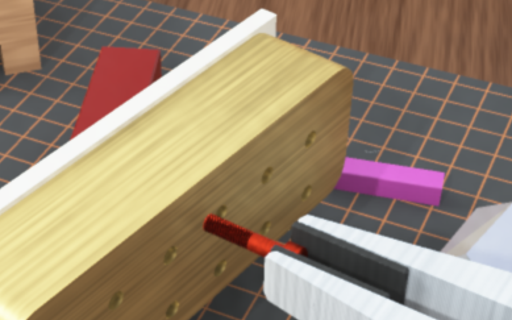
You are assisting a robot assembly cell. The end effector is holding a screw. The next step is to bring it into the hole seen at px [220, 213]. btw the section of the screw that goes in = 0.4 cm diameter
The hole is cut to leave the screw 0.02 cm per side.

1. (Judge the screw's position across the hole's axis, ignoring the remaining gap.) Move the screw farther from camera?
Yes

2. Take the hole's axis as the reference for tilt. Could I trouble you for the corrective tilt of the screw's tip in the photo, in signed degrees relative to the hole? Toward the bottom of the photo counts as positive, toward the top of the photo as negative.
-5°
